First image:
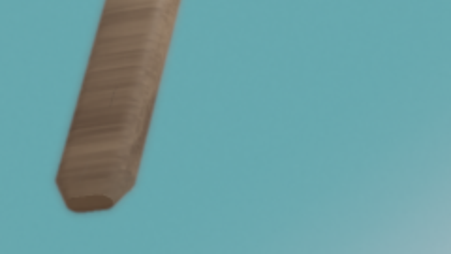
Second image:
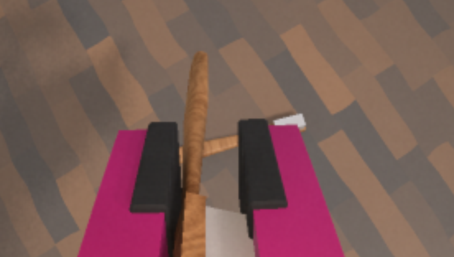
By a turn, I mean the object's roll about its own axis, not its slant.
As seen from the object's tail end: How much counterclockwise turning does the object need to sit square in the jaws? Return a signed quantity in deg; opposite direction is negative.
+16
